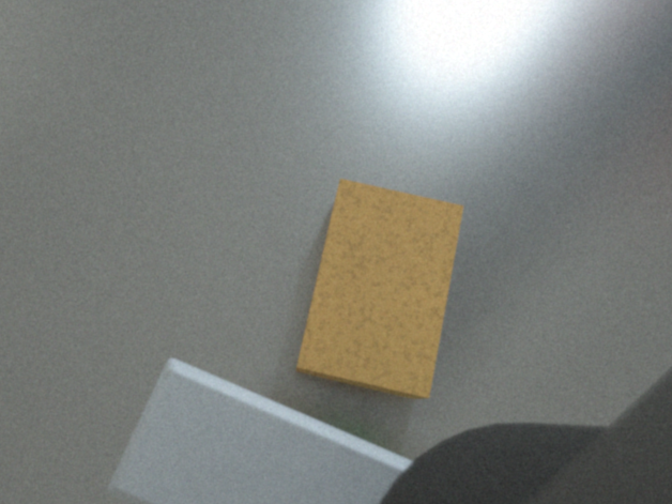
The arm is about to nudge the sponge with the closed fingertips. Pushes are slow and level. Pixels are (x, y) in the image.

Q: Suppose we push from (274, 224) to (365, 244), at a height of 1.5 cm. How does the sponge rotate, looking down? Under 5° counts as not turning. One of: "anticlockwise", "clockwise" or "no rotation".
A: clockwise
